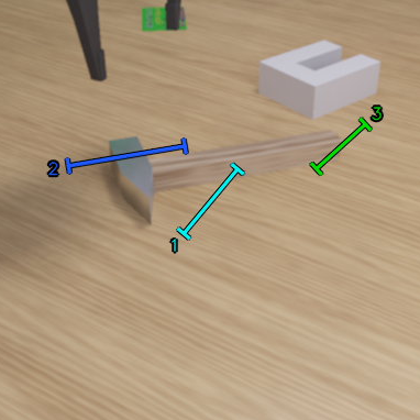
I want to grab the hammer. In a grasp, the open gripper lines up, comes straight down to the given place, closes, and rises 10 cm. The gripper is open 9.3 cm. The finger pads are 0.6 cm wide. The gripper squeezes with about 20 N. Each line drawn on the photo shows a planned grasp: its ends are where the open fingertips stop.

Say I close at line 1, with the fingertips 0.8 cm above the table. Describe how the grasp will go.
A finger hits the hammer on the way in.
